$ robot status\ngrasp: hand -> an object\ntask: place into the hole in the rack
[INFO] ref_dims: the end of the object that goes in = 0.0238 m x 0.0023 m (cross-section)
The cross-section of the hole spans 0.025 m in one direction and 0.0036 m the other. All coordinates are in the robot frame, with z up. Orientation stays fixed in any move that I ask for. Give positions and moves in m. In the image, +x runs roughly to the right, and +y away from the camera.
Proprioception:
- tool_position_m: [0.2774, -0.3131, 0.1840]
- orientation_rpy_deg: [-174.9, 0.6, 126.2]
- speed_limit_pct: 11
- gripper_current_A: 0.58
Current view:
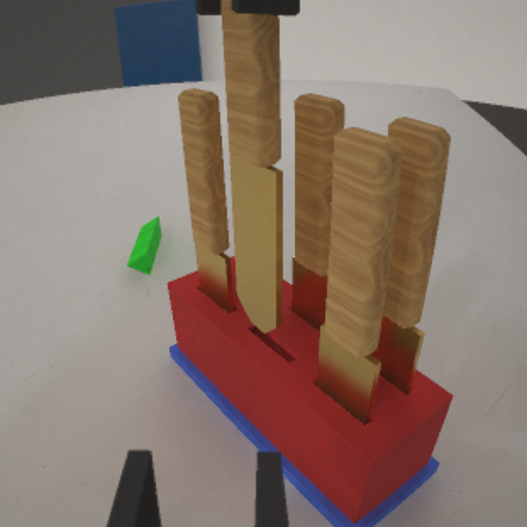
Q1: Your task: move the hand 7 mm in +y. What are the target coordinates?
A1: [0.2774, -0.3061, 0.1840]
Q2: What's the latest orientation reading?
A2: [-174.9, 0.6, 126.2]
